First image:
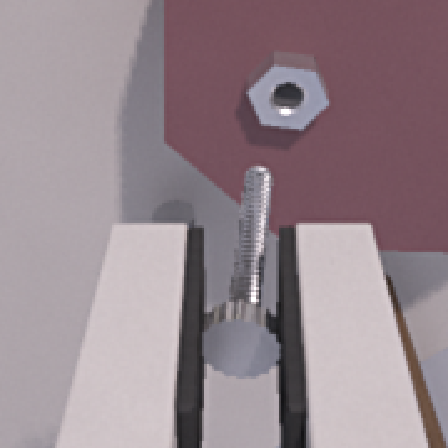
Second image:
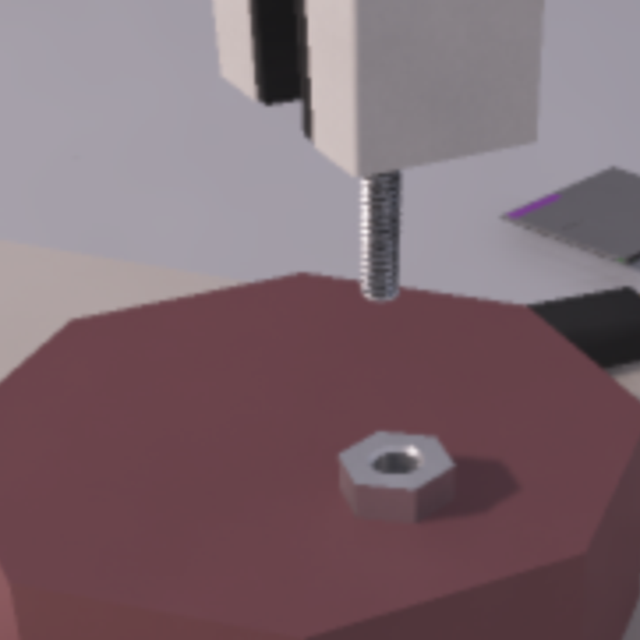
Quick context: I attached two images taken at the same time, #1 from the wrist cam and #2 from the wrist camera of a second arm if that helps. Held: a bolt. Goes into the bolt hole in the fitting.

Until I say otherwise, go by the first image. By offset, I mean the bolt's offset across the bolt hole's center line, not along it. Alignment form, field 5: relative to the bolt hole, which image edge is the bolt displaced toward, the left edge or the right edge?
Left edge
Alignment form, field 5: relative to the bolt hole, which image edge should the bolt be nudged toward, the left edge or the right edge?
Right edge
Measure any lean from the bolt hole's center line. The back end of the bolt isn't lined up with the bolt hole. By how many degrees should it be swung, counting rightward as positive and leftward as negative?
+5°
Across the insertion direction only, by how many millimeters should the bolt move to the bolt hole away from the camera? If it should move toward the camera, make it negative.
+4.1 mm
